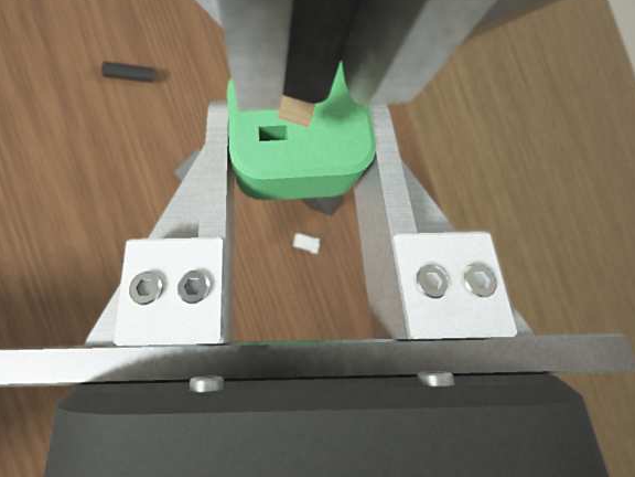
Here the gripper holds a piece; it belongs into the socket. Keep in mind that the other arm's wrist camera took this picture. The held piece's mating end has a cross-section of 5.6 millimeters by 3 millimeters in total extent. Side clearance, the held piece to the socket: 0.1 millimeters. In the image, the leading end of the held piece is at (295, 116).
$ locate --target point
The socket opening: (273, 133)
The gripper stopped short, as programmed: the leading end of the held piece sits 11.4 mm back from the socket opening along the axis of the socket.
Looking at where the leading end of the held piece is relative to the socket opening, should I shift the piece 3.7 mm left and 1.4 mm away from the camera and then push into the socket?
No. Turn the piece 22 degrees counterclockwise, as seen from its tail end. Then make that move, and slide it straight in.

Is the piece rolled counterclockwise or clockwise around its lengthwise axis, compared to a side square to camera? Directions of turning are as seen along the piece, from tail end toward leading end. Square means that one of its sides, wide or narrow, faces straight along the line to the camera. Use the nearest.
clockwise

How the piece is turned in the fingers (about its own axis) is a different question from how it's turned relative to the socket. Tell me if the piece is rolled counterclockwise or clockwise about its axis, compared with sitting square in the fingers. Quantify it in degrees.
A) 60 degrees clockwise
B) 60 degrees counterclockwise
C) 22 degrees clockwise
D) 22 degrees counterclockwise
C

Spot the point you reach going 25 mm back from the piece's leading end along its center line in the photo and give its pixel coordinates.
(313, 15)

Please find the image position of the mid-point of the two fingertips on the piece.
(306, 62)

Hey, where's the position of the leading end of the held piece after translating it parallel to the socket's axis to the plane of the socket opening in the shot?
(290, 141)

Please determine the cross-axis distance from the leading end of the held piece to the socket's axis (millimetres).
3.9 mm
